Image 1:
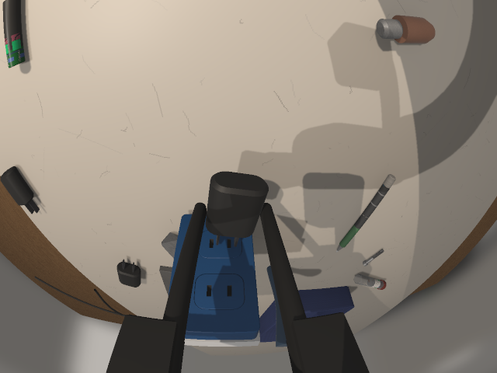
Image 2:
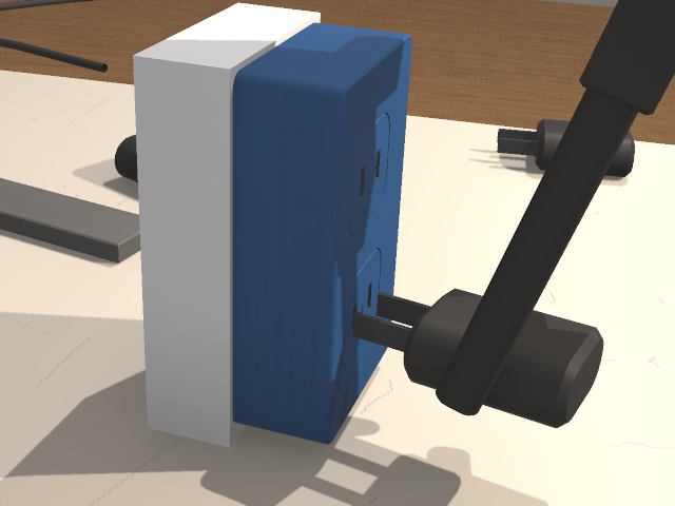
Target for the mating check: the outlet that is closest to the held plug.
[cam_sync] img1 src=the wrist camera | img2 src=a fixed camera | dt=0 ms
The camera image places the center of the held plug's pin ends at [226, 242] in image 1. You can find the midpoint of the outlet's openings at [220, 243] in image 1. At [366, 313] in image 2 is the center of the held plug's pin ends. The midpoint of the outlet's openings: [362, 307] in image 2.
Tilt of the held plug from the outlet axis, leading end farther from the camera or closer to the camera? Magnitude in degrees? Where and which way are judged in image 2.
9° farther
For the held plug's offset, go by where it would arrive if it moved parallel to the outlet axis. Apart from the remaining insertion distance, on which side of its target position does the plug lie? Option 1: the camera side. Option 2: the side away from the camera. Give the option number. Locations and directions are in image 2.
1
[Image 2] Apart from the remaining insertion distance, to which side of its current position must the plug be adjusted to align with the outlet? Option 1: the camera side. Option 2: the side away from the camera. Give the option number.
2
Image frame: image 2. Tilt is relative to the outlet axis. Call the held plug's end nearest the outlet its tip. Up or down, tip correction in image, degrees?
Down 5°
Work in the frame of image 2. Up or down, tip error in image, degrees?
Up 5°
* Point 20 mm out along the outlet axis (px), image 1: [218, 225]
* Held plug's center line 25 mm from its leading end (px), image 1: [231, 219]
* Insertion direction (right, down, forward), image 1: [-0.04, 0.77, 0.64]
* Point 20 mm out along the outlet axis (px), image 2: [438, 322]
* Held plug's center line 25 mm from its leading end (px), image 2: [458, 341]
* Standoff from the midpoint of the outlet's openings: 2.4 mm
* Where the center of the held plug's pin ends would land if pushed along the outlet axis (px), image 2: [357, 311]
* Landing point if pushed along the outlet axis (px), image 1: [226, 244]
